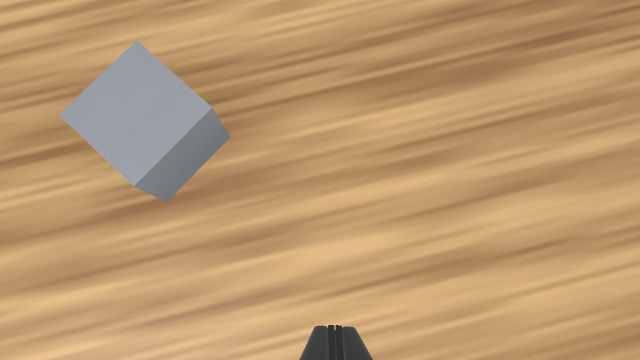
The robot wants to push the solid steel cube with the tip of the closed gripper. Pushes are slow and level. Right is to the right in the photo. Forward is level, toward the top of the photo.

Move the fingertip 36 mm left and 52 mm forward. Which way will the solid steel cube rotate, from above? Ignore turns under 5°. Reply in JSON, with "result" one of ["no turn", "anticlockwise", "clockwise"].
{"result": "anticlockwise"}

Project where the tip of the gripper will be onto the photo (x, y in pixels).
[197, 128]

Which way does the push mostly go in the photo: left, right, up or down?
up

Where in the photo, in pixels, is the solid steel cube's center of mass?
[152, 126]

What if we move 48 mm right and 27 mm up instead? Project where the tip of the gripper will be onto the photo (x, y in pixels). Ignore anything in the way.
[586, 348]

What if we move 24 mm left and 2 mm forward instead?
[236, 324]
